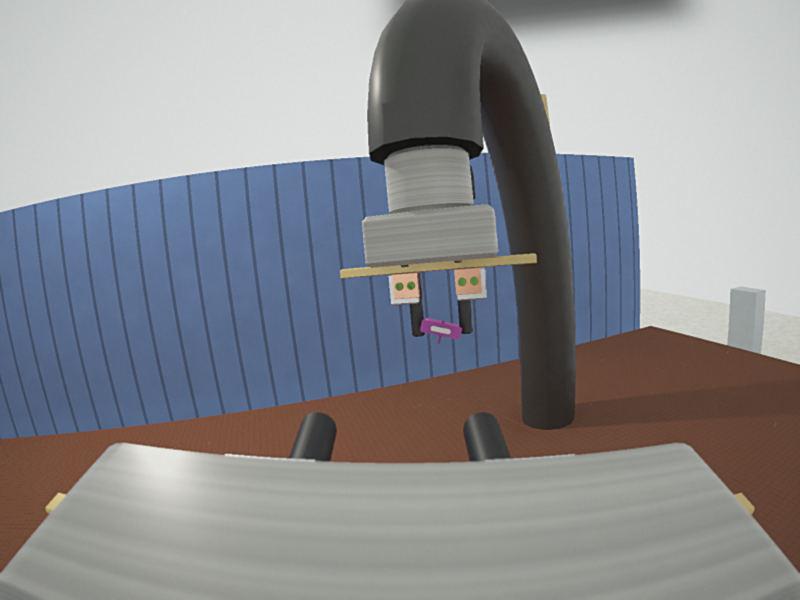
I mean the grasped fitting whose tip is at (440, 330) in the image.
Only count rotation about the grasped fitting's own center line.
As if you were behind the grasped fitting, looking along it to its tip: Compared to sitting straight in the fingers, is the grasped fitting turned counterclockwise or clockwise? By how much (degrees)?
16 degrees counterclockwise
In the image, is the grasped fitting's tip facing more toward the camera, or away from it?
Toward
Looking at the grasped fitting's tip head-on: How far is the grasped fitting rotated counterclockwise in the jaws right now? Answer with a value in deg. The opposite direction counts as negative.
-16
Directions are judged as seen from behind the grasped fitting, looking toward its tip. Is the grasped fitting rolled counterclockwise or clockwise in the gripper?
Counterclockwise
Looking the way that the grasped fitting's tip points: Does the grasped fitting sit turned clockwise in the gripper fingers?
No
